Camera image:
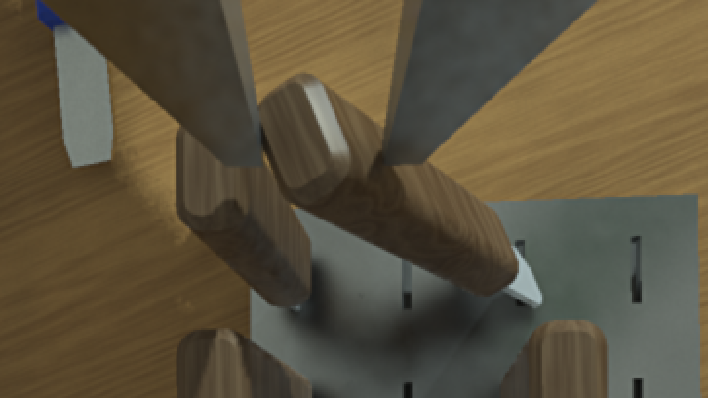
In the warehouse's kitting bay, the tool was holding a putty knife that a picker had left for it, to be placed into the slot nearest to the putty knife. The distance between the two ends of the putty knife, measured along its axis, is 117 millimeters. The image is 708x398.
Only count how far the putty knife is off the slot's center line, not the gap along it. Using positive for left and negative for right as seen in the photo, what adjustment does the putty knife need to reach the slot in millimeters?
+3.4 mm
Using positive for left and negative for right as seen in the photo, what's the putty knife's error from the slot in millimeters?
-3.4 mm
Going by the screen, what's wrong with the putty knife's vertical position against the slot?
It's low
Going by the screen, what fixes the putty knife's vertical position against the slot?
Bring it higher
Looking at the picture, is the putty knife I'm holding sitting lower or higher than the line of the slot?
lower
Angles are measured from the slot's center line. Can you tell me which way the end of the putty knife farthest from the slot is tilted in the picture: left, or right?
Left
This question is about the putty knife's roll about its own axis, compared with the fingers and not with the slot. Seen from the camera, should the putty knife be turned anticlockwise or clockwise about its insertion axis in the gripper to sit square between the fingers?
Clockwise
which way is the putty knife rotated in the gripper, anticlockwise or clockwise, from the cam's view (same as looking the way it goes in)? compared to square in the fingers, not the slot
anticlockwise
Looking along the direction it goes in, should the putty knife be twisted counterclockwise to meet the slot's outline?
No.
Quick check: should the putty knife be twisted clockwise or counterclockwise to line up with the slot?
clockwise
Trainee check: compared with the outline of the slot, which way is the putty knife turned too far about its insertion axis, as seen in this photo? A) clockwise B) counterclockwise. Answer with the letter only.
B
